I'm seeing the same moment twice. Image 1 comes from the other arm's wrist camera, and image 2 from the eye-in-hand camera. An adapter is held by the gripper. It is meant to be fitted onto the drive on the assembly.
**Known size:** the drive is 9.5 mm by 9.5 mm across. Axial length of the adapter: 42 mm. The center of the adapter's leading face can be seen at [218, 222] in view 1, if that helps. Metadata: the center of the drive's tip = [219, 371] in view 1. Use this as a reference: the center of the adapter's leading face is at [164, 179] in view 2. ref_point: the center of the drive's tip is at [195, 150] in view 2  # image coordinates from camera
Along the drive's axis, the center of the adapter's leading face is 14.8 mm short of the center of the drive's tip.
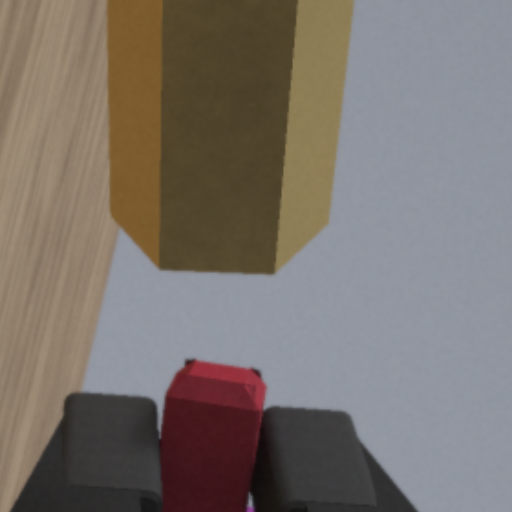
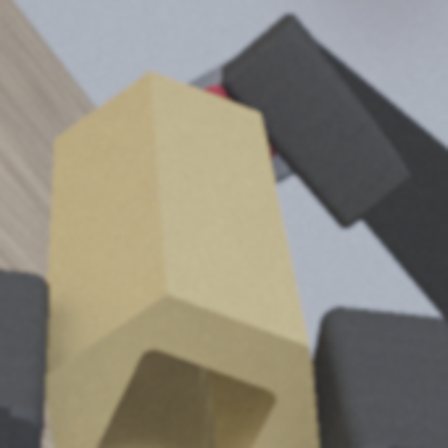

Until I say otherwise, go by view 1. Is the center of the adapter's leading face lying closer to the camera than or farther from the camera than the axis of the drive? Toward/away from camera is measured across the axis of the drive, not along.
closer
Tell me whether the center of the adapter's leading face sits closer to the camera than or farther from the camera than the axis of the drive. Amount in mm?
0.8 mm closer
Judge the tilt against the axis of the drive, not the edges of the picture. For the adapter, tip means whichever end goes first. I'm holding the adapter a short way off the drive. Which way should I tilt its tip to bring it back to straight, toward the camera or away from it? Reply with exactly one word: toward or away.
toward
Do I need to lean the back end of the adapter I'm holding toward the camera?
No.
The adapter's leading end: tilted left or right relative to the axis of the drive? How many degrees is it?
4° right
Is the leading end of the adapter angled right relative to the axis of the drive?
yes
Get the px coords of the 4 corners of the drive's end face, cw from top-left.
[186, 355], [261, 367], [255, 388], [176, 375]
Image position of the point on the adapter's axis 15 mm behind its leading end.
[226, 73]
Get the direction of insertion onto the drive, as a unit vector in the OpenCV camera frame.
[-0.11, 0.93, 0.35]
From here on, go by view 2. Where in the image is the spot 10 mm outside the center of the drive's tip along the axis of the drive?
[184, 155]
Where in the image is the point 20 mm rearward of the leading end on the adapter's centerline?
[172, 281]
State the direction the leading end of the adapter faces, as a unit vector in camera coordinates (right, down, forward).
[-0.01, -0.48, 0.88]
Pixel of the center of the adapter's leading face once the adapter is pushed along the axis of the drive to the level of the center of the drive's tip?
[181, 169]
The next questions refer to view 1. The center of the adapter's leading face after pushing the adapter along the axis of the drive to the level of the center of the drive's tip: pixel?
[198, 370]
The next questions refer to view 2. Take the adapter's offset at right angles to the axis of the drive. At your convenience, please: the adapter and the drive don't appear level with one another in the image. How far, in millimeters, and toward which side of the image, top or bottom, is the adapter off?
Toward the bottom, 1.8 mm
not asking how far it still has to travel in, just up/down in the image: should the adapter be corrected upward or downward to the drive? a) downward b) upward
b
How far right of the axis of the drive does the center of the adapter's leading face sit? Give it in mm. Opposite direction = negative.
-1.3
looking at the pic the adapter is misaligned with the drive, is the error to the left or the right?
to the left
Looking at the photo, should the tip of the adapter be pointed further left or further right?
It should be pointed further right.
